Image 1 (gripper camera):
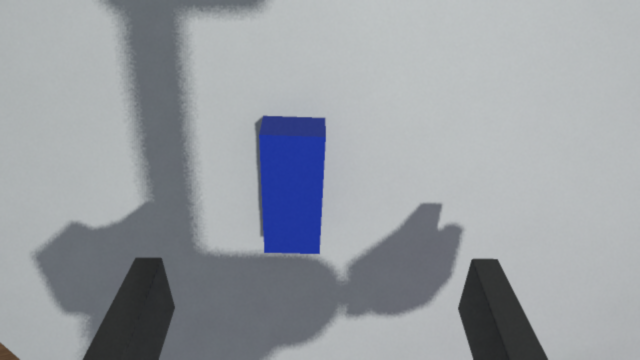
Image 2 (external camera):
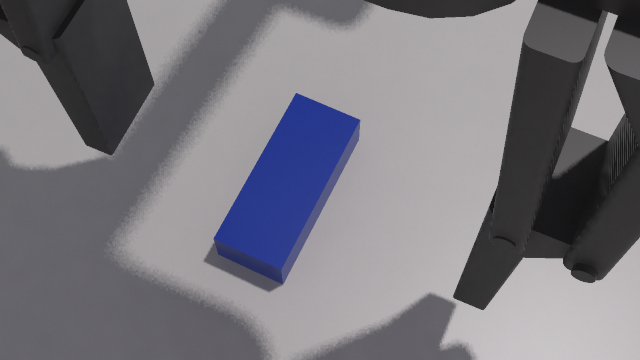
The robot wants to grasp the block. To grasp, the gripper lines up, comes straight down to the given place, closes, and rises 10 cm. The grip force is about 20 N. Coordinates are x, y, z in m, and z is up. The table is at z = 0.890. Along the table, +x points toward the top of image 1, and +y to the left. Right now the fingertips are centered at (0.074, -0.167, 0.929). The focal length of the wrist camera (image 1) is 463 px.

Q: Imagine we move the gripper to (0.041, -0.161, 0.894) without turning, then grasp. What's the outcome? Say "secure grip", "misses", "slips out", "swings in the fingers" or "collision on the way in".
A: misses

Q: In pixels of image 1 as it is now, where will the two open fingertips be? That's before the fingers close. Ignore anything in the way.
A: (192, 272) and (413, 273)

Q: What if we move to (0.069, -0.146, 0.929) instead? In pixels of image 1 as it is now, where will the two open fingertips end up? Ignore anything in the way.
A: (103, 294) and (393, 295)
